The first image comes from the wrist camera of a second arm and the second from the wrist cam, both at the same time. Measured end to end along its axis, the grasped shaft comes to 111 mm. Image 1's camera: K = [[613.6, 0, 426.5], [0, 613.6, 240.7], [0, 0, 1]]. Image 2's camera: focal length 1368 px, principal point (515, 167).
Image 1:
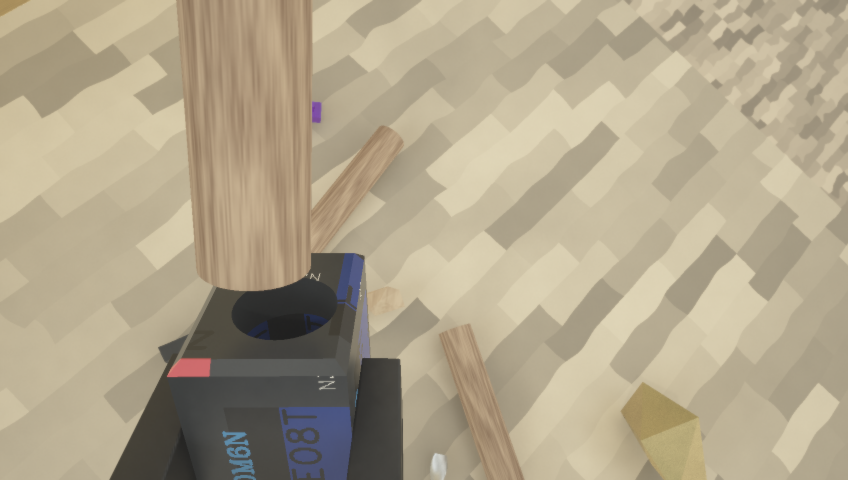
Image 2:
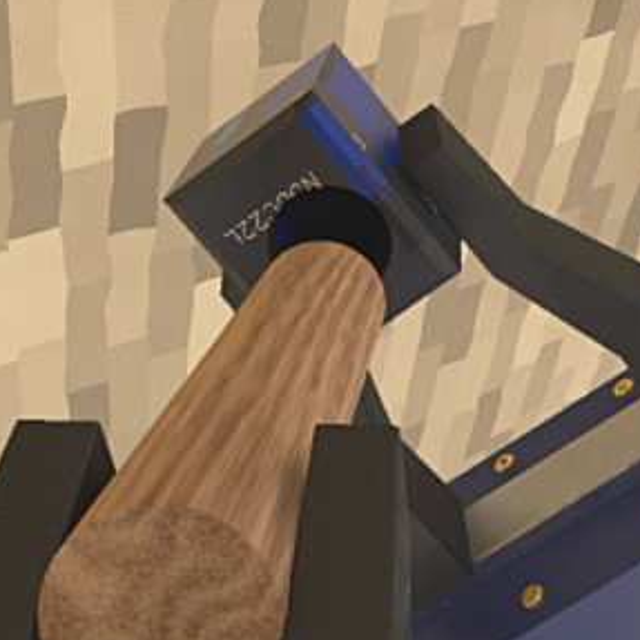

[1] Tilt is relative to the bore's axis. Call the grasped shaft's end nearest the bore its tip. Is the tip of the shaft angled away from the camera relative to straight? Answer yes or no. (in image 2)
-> yes

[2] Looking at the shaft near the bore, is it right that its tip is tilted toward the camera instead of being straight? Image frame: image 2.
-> No

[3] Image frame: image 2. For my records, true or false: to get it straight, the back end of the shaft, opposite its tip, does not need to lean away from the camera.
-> False

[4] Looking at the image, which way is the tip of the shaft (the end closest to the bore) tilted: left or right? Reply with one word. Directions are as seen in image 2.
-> right

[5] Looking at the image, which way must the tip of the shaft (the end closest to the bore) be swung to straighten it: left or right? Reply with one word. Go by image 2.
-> left

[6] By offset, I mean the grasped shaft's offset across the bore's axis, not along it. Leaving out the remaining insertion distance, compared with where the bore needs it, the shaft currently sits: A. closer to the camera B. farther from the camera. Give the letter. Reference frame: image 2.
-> B

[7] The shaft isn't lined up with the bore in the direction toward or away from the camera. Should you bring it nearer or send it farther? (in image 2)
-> Nearer

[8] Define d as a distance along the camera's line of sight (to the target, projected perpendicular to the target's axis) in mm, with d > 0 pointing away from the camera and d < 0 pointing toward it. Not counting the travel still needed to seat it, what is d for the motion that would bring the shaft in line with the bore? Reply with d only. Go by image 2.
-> -5.4
